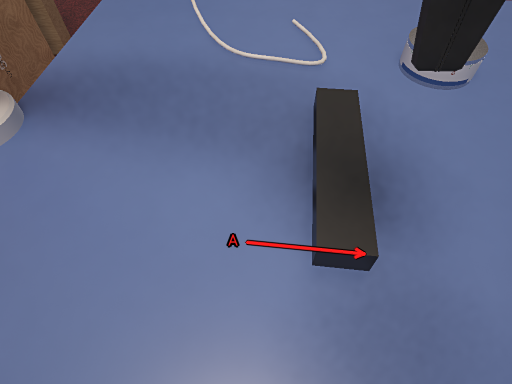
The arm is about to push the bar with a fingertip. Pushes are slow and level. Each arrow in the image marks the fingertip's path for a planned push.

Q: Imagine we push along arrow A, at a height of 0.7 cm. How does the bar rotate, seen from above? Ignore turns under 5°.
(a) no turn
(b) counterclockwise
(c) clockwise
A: b
